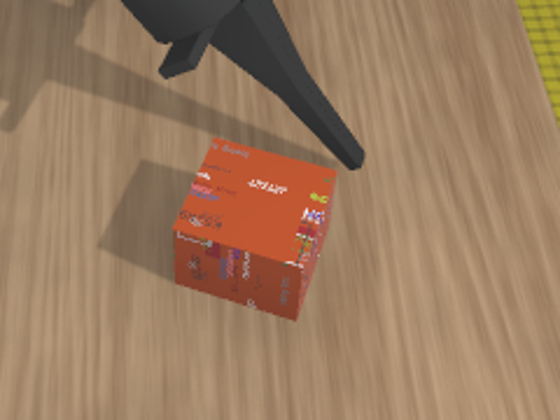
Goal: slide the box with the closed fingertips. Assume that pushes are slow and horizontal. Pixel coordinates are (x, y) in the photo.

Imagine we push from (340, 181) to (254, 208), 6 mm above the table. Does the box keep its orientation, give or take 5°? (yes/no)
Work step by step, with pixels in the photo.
In the photo, it goes mostly left.
The center of mass is at (254, 228). Projected to the push's height, it's at (253, 248).
The push's line passes above the center of mass.
Pushing left, above the center of mass, turns it counterclockwise.
Answer: no
